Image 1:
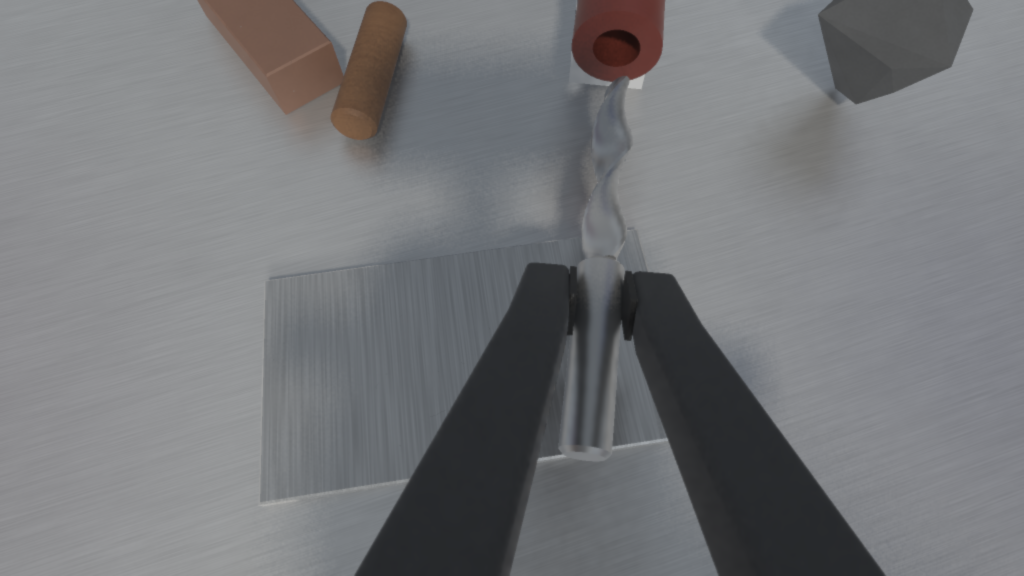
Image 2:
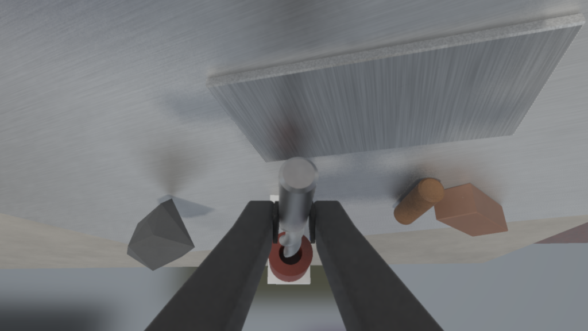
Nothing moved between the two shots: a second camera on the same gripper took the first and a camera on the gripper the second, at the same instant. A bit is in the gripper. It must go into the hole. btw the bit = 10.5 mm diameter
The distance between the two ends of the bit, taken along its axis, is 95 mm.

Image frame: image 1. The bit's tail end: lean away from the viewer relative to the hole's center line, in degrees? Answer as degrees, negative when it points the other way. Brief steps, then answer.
Leading end at x=616, y=89
50 mm back along its center line: x=601, y=256
If it were straight, that would be at x=601, y=256
The difference has a component of 0.1 px toward the viewer
At about 2.13 px/mm, that's 0.1 / 2.13 = 0.0 mm
Its tail end leans asin(0.0 / 50) = 0° that way
Final answer: 0

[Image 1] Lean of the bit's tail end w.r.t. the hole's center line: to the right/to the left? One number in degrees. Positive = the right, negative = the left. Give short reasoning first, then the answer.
Leading end at x=616, y=89
50 mm back along its center line: x=601, y=256
If it were straight, that would be at x=601, y=256
The difference has a component of 0.7 px to the right
At about 4.45 px/mm, that's 0.7 / 4.45 = 0.2 mm
Its tail end leans asin(0.2 / 50) = 0° that way
Final answer: 0
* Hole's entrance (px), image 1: x=616, y=48
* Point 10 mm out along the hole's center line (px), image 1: x=613, y=76
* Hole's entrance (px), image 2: x=290, y=252
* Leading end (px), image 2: x=289, y=247
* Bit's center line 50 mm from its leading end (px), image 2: x=292, y=220
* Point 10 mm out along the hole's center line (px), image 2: x=291, y=249
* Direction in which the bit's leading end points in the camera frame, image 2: [-0.04, 0.41, 0.91]
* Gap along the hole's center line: 14.3 mm
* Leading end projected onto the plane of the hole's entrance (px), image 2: x=288, y=252
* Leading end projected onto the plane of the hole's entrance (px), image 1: x=620, y=49
